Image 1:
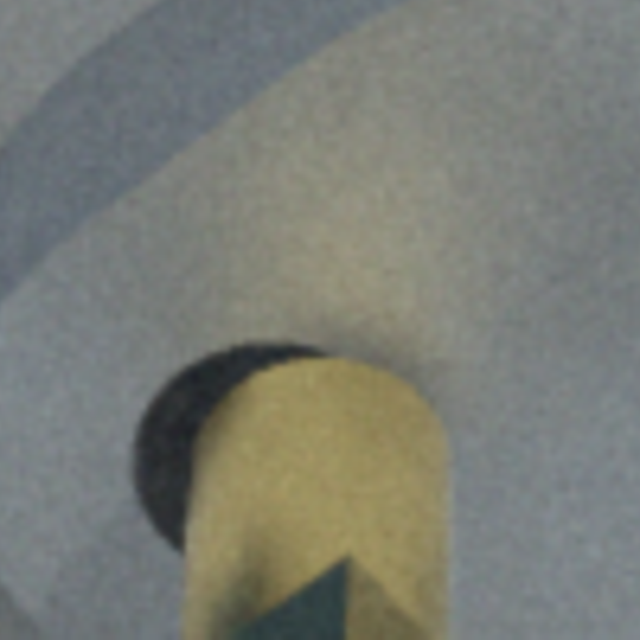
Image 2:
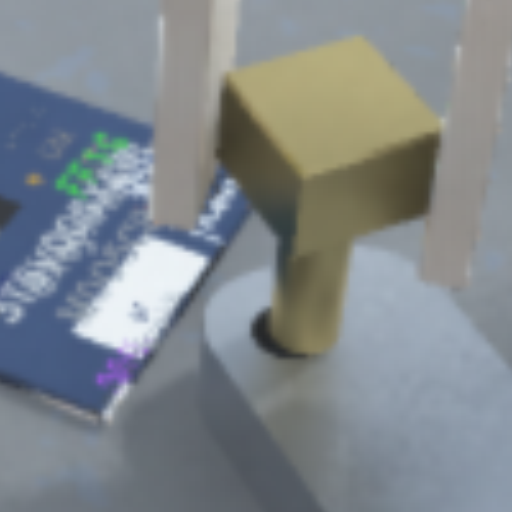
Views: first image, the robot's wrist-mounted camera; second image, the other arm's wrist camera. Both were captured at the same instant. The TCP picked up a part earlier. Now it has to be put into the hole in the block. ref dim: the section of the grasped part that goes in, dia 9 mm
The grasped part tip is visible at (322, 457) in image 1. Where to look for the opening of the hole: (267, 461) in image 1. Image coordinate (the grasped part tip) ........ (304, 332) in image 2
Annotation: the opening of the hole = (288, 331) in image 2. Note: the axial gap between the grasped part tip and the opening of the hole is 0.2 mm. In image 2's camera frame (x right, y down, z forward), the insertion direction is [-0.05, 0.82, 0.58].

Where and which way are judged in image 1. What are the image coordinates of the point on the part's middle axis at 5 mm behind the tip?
(318, 543)
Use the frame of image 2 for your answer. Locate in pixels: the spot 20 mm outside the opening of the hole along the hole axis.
(305, 210)
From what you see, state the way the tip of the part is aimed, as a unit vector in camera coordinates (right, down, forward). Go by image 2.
[-0.04, 0.80, 0.59]
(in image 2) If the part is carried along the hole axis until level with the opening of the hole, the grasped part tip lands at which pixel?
(303, 333)
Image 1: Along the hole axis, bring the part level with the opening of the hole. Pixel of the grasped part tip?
(322, 453)
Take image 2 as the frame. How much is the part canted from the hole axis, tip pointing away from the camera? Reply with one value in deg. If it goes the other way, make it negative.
1.3
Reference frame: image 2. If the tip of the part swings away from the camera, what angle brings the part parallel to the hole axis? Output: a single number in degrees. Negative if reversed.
-1.3
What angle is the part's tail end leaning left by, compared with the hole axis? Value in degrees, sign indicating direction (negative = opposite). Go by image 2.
0.6
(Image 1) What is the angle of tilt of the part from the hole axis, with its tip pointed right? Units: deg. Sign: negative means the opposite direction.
0.5
